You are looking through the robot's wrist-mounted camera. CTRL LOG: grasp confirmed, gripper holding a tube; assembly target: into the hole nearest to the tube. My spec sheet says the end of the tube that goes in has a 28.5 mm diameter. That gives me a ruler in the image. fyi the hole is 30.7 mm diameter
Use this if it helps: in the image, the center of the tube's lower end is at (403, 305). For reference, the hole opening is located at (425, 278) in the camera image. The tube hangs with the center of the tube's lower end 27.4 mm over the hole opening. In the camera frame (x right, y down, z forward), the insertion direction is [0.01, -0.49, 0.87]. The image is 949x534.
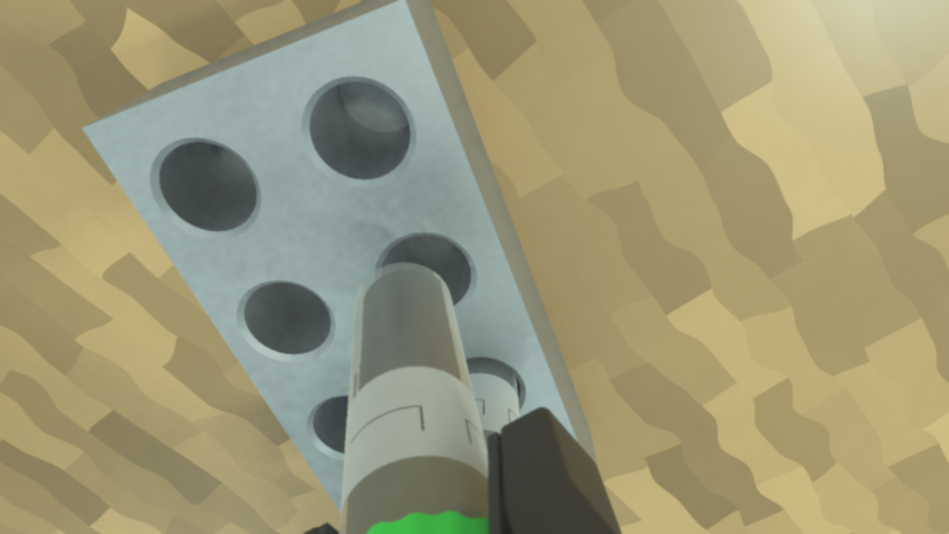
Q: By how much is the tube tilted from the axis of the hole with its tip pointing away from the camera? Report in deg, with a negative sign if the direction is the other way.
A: +7
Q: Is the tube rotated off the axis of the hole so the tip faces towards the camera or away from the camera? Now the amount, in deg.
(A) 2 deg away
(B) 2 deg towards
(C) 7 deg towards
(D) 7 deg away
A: D
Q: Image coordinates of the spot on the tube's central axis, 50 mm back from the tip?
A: (411, 404)
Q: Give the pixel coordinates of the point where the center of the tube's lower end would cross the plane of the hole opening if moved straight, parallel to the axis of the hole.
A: (412, 261)
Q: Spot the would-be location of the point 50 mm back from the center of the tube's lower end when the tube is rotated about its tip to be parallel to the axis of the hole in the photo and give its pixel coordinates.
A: (381, 421)
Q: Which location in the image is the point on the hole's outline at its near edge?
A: (433, 238)
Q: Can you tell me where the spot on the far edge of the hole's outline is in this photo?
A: (419, 315)
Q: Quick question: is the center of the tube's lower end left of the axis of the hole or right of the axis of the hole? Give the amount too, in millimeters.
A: left, 5.5 mm
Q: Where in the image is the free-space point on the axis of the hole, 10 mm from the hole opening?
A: (423, 293)
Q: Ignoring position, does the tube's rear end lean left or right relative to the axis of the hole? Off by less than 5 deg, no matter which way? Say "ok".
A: right
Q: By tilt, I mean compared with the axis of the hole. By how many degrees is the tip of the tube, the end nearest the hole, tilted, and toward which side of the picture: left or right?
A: 7° to the left
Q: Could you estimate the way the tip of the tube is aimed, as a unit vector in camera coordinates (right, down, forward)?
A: [-0.13, -0.40, 0.91]
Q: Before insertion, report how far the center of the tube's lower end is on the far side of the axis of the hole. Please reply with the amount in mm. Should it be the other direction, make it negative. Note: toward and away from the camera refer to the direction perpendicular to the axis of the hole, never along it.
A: -5.7
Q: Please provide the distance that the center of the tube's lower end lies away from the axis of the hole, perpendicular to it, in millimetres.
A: 7.9 mm
